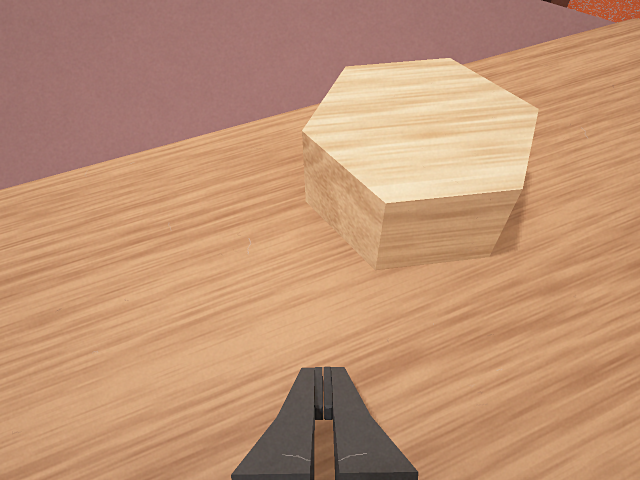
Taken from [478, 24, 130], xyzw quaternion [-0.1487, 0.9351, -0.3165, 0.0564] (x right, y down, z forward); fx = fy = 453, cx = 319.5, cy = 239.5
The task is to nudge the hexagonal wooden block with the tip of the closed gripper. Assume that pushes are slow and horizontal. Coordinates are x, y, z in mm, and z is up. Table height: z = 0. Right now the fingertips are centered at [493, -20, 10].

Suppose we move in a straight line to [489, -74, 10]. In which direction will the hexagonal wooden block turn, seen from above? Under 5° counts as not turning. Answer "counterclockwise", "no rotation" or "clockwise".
no rotation

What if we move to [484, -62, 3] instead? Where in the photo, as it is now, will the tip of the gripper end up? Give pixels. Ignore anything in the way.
[387, 273]

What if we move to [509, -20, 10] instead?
[268, 355]

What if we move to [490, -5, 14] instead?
[317, 426]
